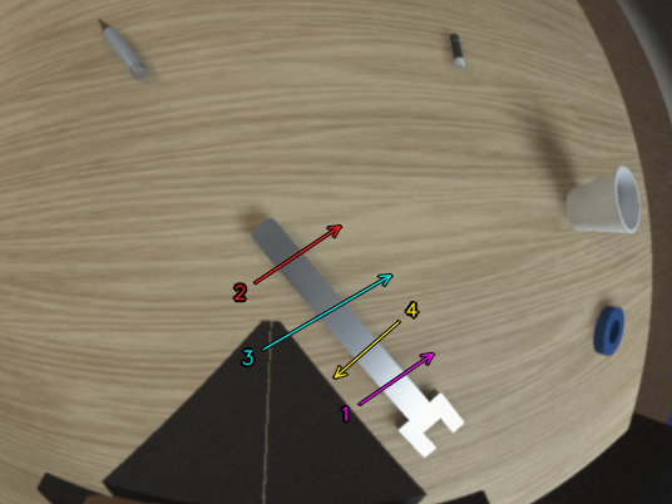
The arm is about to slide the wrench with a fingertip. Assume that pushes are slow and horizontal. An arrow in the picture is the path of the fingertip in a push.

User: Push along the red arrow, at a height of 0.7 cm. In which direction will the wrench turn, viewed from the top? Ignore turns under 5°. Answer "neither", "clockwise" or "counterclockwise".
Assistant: clockwise
